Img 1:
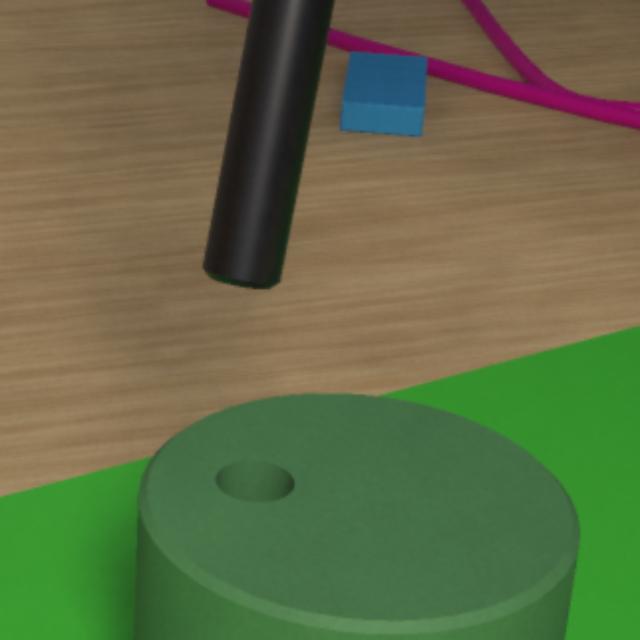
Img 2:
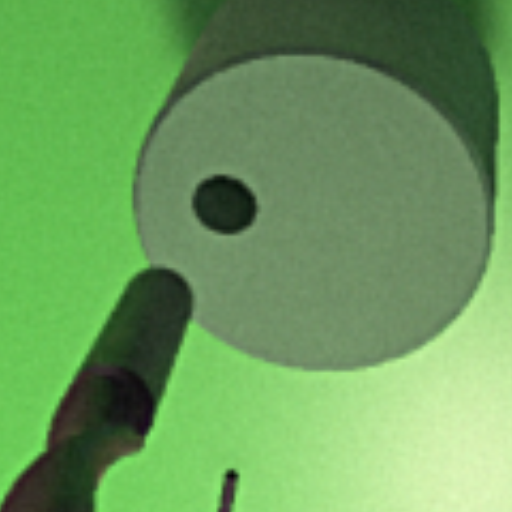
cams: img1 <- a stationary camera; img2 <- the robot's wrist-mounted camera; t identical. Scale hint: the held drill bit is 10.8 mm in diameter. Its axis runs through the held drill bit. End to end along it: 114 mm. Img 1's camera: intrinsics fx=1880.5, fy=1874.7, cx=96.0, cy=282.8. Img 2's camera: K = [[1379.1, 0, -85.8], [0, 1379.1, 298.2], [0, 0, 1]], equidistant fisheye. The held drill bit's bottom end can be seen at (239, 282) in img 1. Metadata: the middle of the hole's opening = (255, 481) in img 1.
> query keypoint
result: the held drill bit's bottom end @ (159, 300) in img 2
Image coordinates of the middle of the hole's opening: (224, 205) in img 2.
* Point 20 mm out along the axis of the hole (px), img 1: (263, 357)
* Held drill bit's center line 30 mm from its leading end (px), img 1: (281, 63)
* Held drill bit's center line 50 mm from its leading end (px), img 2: (109, 408)
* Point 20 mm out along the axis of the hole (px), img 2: (199, 265)
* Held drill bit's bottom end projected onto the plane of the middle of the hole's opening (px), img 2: (202, 202)
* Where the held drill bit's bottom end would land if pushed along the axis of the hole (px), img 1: (228, 478)
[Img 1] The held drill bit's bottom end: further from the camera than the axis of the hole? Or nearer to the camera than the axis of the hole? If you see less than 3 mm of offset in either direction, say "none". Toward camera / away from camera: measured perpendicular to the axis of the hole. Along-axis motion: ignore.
none
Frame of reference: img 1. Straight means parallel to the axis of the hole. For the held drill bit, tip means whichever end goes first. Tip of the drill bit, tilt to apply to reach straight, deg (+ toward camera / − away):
-17.8°
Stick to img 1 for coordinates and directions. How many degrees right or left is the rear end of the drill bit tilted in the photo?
7.2° right.
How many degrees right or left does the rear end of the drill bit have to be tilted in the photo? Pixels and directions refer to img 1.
7.2° left.
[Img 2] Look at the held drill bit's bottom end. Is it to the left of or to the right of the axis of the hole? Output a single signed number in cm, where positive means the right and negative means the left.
-0.36
